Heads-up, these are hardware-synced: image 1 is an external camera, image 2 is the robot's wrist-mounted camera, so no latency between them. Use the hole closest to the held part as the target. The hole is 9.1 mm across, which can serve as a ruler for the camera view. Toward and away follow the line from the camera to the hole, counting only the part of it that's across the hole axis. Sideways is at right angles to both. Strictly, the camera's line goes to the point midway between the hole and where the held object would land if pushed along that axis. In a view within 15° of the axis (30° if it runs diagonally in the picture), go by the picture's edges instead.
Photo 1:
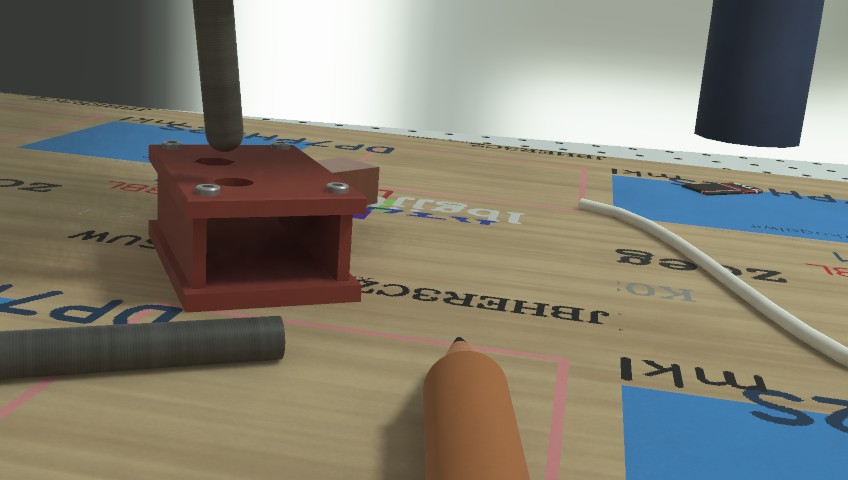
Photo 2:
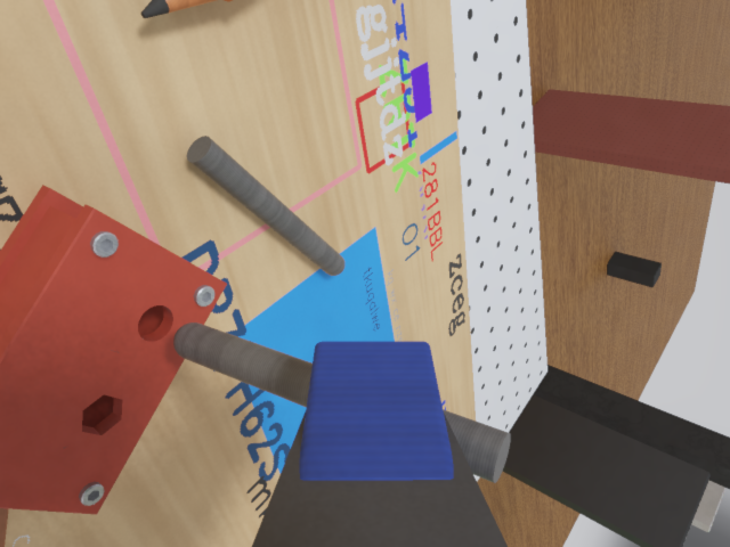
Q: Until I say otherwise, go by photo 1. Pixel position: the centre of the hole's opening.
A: (233, 182)

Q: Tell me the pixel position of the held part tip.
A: (226, 150)

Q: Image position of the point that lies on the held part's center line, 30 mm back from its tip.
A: (214, 20)

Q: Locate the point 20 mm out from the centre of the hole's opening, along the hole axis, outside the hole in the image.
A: (235, 96)

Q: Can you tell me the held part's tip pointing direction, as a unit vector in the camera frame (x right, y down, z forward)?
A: [0.00, 0.91, 0.42]

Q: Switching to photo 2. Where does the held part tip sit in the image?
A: (180, 336)

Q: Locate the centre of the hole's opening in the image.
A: (155, 323)

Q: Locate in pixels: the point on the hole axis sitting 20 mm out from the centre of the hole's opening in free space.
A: (205, 354)

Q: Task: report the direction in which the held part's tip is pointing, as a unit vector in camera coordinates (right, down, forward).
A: [-0.86, -0.22, 0.46]

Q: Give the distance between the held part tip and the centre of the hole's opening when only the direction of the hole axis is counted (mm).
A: 7.5 mm

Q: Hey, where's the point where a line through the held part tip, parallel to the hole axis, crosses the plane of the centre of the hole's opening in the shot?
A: (162, 325)

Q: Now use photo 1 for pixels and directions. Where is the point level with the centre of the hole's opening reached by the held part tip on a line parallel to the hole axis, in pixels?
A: (225, 182)

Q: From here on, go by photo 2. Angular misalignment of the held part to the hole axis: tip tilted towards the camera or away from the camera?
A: towards

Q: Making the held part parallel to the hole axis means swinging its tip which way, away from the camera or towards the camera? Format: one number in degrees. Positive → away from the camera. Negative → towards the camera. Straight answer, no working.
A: +6

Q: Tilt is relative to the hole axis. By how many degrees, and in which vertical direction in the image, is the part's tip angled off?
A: 8° down

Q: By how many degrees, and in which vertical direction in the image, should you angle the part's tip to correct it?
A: 8° up

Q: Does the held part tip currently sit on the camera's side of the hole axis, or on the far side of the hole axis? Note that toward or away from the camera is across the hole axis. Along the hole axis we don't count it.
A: far side

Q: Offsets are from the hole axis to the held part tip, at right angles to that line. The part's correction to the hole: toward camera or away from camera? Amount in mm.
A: Toward camera, 1.9 mm.

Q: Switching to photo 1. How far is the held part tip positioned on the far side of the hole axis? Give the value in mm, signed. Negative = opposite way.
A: -0.6

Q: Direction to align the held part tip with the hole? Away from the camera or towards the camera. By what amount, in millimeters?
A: away, 0.6 mm
